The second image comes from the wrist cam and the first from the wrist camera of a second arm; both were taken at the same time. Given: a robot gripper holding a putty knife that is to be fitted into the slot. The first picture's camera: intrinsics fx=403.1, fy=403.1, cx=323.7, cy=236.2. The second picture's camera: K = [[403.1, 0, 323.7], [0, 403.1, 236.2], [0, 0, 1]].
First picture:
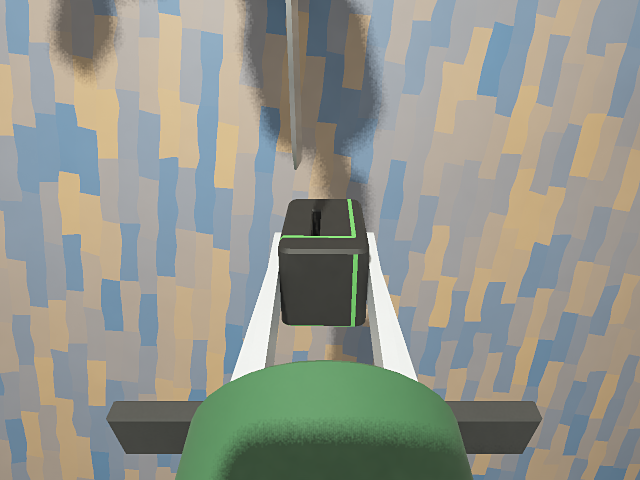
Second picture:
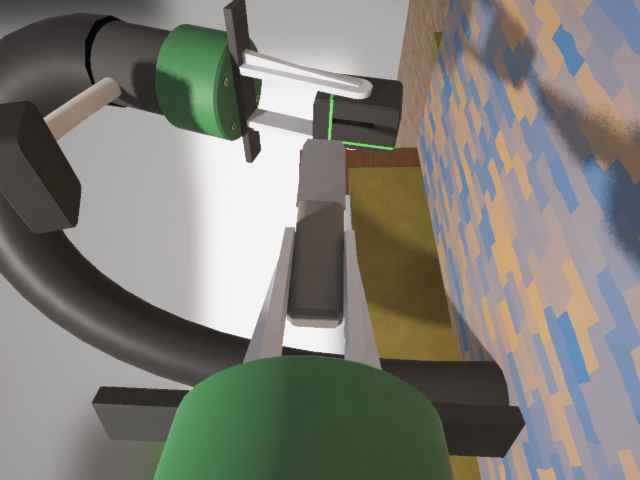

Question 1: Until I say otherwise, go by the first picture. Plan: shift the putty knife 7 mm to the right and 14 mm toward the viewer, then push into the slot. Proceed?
Not yet. That move goes the wrong way. Tilt the putty knife's rear end 7° toward the viewer, pivoting on its leading end. Shift the putty knife 7 mm to the right and 14 mm away from the viewer. Then push it straight in.
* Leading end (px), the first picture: (298, 165)
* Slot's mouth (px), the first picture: (316, 221)
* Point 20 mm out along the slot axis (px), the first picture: (315, 177)
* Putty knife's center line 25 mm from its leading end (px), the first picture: (295, 93)
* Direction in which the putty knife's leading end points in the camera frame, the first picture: [0.01, 0.95, 0.32]
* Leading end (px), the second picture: (324, 140)
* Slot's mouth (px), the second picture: (353, 123)
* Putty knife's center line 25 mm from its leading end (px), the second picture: (322, 167)
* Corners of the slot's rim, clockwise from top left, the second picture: (332, 118), (374, 124), (373, 129), (332, 123)
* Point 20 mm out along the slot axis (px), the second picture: (349, 142)
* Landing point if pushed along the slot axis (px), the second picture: (331, 112)
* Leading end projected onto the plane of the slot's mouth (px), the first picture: (299, 236)
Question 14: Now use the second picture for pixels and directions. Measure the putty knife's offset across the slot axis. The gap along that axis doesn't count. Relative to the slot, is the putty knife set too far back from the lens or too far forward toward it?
Too far forward toward the lens, 4 mm.
